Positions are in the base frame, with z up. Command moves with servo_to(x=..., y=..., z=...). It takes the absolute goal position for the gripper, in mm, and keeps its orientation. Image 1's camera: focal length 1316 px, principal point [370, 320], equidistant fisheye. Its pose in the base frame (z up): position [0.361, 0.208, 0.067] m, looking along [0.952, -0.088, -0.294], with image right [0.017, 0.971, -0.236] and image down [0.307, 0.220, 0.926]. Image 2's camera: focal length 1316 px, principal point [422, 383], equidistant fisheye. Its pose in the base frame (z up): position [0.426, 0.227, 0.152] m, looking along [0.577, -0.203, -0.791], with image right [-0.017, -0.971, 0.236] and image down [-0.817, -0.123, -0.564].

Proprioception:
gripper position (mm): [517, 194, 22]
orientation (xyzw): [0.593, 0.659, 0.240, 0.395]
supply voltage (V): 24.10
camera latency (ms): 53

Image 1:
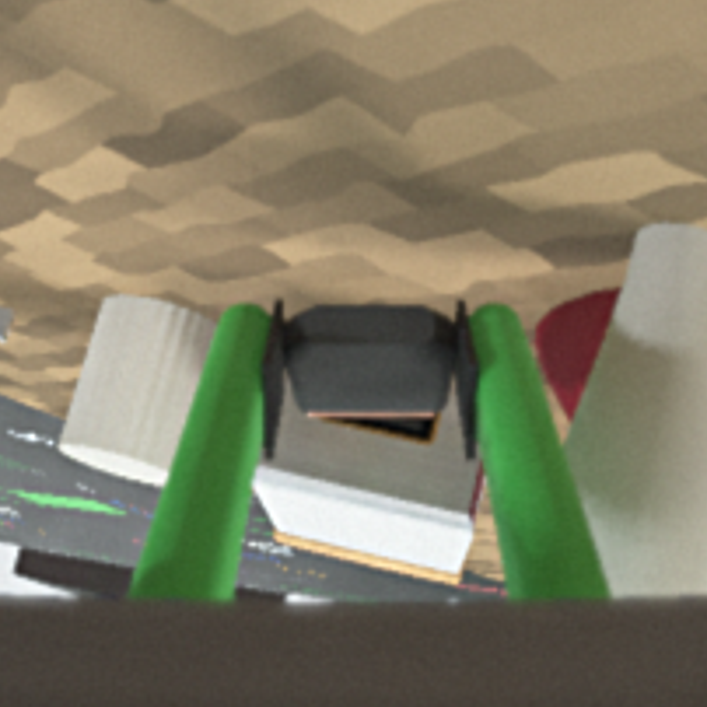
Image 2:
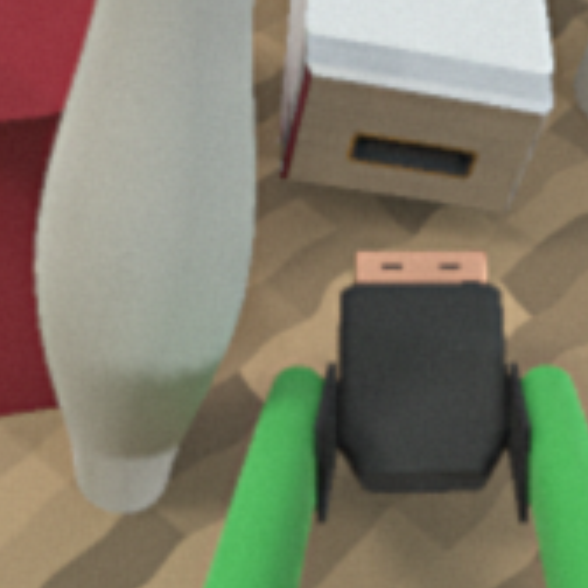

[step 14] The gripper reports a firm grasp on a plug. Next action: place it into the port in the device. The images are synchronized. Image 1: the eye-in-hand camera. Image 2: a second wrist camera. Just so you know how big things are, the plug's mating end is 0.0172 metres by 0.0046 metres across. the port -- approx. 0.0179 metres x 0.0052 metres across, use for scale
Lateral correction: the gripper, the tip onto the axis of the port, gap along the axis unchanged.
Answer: servo_to(x=517, y=194, z=18)
